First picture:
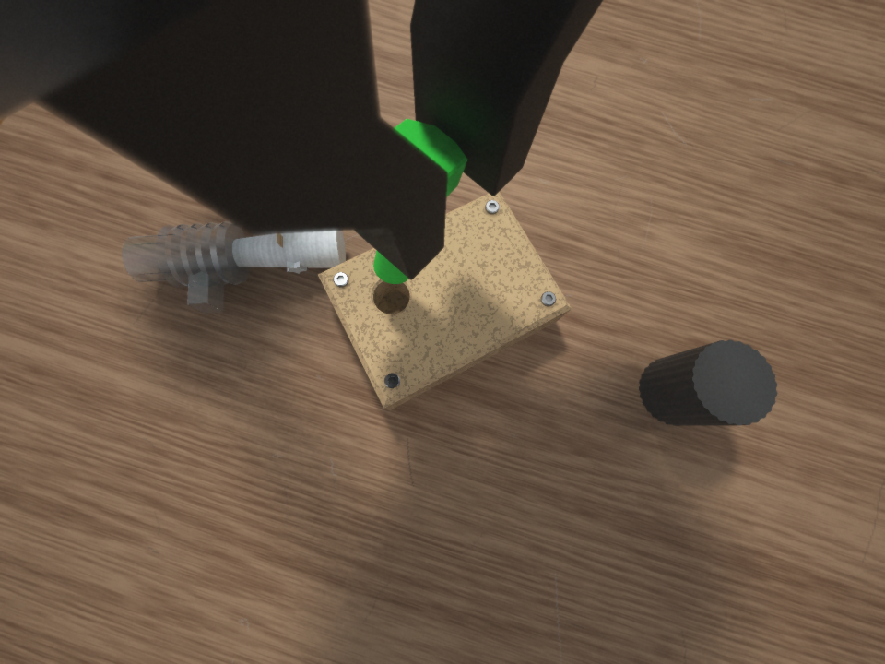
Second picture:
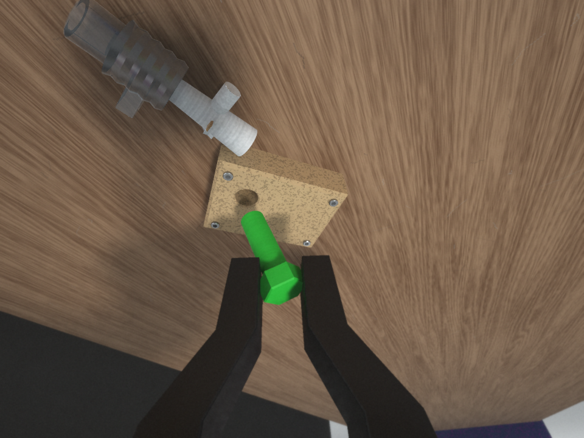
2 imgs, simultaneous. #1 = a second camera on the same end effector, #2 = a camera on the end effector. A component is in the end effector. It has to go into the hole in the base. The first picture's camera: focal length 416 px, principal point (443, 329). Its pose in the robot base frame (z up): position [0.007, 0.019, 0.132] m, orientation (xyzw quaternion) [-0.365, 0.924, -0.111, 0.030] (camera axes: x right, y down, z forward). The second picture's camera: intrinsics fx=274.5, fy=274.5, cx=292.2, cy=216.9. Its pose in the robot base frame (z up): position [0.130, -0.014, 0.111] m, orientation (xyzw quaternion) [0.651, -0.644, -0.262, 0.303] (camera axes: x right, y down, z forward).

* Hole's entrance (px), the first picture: (391, 295)
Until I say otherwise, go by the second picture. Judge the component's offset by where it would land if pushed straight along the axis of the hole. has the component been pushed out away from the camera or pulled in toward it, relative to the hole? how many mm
pulled in toward the camera, 1.3 mm
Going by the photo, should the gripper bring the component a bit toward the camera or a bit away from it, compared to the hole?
A bit away from the camera, 1.3 mm.
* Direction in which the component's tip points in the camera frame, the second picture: [-0.41, -0.67, 0.62]
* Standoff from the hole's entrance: 13.5 mm
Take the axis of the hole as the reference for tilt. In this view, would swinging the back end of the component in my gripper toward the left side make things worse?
No
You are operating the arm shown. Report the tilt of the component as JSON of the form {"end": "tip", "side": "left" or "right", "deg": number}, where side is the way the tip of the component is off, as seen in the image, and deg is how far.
{"end": "tip", "side": "left", "deg": 20.8}
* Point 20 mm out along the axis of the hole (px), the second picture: (243, 231)
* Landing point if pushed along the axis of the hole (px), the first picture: (397, 286)
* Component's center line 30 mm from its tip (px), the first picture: (417, 179)
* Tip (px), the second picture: (251, 218)
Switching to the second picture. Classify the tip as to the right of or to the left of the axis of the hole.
Right
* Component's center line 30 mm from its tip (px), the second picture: (277, 274)
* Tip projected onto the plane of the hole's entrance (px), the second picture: (253, 197)
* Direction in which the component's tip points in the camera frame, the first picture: [-0.26, 0.47, 0.84]
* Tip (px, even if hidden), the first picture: (392, 269)
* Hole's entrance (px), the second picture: (246, 198)
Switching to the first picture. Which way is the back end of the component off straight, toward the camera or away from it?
Away from the camera, by 11.4°.
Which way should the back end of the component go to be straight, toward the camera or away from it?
Toward the camera, by 11.4°.
